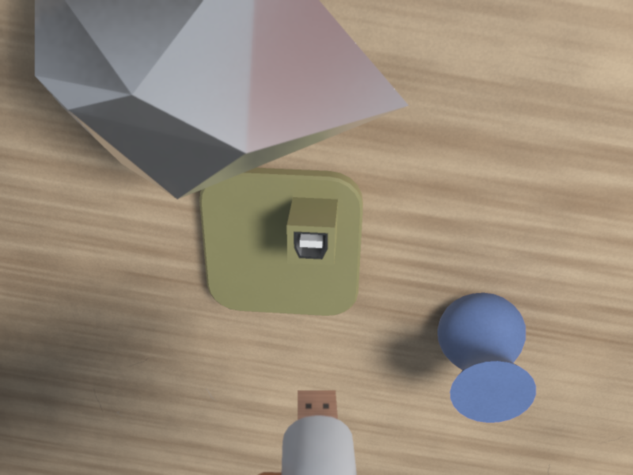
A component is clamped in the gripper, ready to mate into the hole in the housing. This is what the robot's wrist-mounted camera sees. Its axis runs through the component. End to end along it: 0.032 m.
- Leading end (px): (316, 403)
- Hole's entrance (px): (310, 245)
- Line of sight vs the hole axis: 33 deg
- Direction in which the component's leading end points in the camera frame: [-0.02, -0.39, 0.92]
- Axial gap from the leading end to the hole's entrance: 61.3 mm
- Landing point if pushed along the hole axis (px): (332, 246)
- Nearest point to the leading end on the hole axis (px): (287, 402)
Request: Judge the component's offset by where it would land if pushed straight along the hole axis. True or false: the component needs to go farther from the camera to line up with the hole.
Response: True
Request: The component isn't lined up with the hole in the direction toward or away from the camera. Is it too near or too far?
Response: Too near
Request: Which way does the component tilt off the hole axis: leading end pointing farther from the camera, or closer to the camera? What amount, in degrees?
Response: Farther, 10 deg
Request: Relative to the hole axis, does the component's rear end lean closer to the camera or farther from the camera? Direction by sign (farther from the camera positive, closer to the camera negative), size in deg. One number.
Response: -10
